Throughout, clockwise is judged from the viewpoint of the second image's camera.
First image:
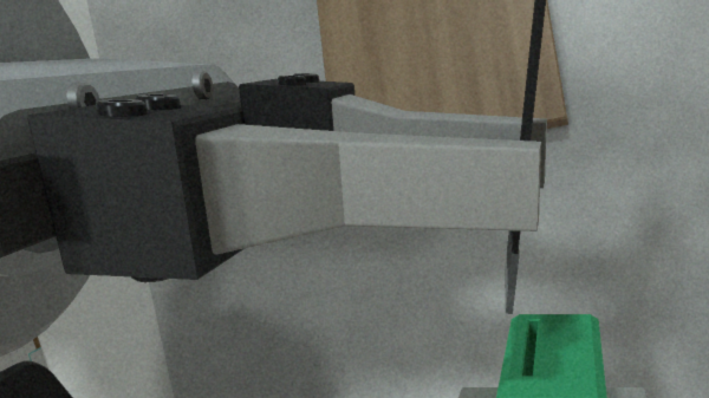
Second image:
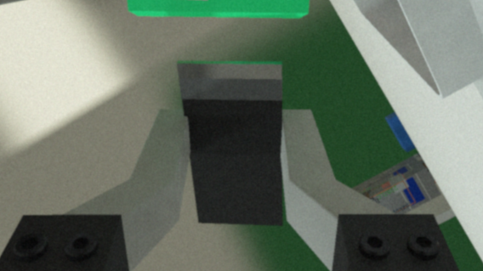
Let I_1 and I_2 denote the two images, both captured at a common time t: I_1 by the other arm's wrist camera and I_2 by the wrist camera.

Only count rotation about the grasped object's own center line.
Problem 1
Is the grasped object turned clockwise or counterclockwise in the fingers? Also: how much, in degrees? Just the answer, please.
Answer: Clockwise, 5°
